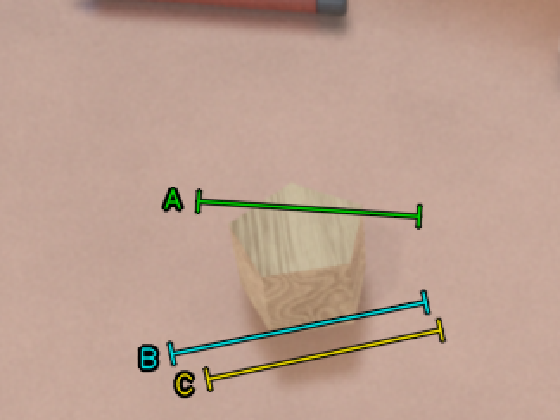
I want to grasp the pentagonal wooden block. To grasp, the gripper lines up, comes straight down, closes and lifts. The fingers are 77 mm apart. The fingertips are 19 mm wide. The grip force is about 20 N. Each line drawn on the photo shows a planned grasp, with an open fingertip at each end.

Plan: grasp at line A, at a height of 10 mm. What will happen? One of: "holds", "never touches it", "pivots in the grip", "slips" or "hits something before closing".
slips
